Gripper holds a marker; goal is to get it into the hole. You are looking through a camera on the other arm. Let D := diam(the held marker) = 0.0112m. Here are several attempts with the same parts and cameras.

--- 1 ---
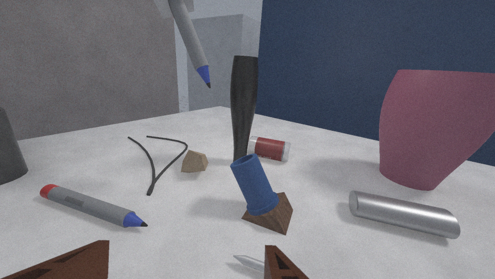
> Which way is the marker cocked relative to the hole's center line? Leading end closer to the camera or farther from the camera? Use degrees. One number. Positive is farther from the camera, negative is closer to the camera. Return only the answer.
0

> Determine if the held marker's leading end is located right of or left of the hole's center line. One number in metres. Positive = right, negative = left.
-0.0005

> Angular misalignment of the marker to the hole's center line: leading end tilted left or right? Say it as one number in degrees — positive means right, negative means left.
-3
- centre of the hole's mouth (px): (243, 159)
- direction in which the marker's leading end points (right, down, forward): [0.36, 0.92, 0.14]
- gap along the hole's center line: 0.0608 m

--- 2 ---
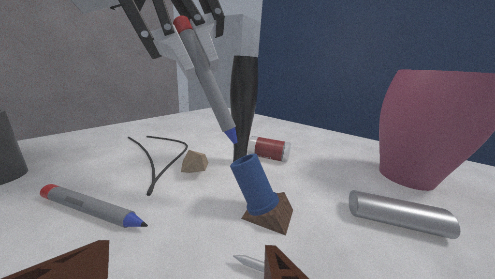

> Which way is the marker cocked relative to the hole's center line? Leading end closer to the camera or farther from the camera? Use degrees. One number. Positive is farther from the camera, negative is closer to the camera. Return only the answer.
0

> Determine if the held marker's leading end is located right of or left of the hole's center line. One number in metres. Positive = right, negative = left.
0.0000

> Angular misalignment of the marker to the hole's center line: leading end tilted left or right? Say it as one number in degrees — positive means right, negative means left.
0
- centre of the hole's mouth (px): (243, 159)
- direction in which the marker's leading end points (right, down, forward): [0.40, 0.91, 0.13]
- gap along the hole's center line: 0.0105 m

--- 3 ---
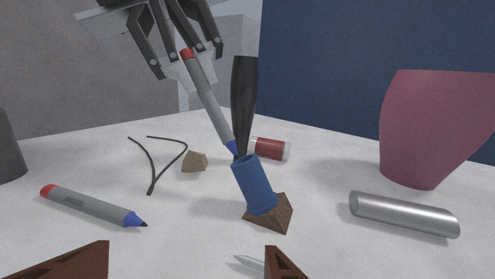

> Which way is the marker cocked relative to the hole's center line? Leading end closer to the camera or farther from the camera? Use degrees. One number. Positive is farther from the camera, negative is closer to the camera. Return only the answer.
-10

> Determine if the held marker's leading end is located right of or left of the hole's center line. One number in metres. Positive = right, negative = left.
-0.0034

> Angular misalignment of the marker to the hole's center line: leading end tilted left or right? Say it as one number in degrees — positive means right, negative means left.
+2
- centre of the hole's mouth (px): (243, 159)
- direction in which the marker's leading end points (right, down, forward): [0.45, 0.89, -0.05]
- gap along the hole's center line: 0.0007 m

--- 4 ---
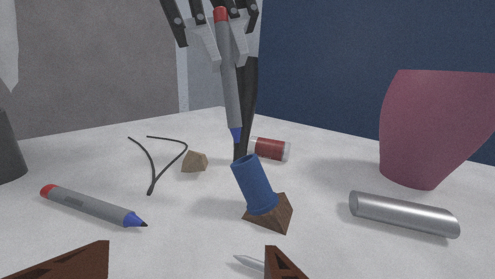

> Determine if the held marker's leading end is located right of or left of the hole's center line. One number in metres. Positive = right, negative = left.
+0.0001

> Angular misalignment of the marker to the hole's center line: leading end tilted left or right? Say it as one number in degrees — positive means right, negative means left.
-17
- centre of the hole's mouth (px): (243, 159)
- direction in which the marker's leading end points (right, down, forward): [0.12, 0.99, 0.12]
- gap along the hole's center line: 0.0105 m

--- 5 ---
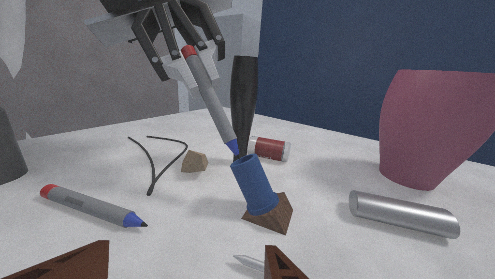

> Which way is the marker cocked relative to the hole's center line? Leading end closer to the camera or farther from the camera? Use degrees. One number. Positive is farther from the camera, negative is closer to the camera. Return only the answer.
-12

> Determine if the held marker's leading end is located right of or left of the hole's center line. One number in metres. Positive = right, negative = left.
-0.0024

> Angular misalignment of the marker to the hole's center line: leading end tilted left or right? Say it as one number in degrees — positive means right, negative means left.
+1
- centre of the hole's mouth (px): (243, 159)
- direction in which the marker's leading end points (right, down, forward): [0.44, 0.90, -0.08]
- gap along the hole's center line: 0.0016 m
